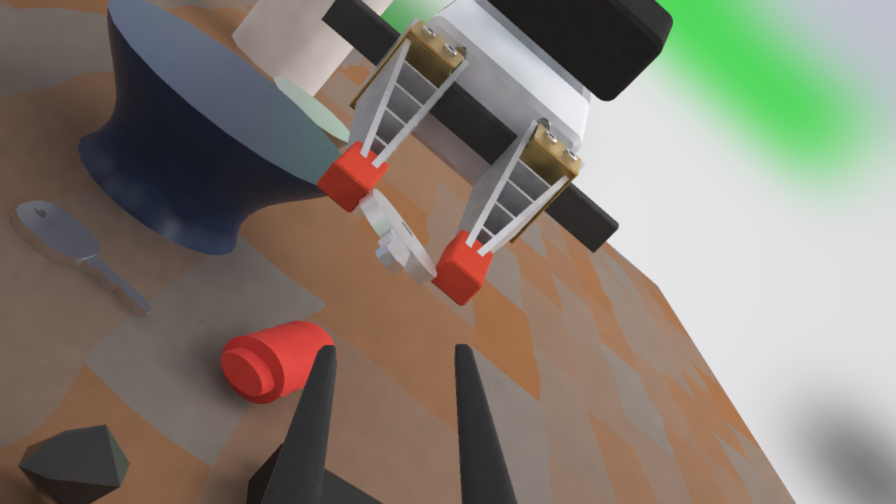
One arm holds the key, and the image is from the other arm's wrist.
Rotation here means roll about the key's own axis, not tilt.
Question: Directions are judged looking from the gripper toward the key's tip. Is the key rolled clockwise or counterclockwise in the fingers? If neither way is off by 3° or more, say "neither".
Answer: counterclockwise
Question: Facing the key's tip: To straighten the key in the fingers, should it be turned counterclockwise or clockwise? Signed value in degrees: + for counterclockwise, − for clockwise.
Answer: 14
